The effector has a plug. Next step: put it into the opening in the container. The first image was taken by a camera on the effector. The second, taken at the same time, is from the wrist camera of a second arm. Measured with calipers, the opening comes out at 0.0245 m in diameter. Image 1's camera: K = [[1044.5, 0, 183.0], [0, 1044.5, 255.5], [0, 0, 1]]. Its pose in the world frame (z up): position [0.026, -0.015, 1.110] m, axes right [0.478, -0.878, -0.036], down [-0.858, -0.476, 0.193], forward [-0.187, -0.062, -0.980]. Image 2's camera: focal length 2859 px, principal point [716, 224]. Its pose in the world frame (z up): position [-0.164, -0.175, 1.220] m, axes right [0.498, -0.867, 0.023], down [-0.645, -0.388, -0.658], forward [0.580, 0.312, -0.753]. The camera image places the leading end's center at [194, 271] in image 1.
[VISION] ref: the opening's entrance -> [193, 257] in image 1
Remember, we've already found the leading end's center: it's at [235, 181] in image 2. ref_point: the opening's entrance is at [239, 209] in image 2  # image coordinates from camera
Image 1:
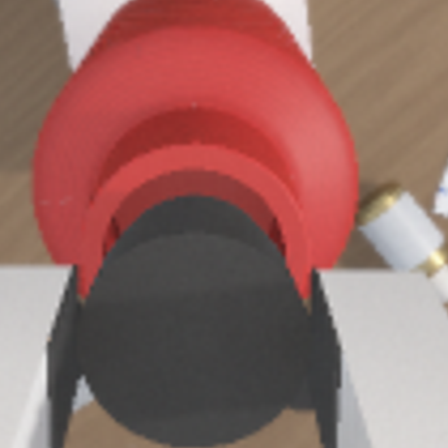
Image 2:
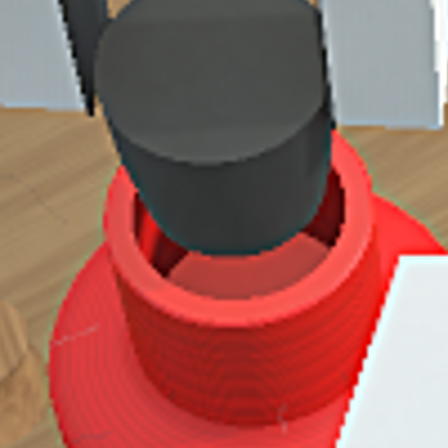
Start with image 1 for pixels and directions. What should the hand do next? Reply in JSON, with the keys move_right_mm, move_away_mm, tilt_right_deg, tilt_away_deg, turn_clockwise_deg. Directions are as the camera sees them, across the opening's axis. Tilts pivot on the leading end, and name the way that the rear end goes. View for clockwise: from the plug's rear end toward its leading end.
{"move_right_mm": -0.1, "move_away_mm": 0.1, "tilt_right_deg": 0, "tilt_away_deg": 0, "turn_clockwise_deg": 0}
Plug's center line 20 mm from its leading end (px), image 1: [194, 334]
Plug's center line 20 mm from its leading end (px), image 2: [217, 79]
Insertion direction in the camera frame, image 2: [-0.04, 0.54, 0.84]
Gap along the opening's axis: 5.6 mm
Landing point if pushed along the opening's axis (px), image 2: [240, 208]
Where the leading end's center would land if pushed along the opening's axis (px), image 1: [194, 256]
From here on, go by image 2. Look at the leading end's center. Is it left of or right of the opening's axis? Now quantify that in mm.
Right, 0.1 mm
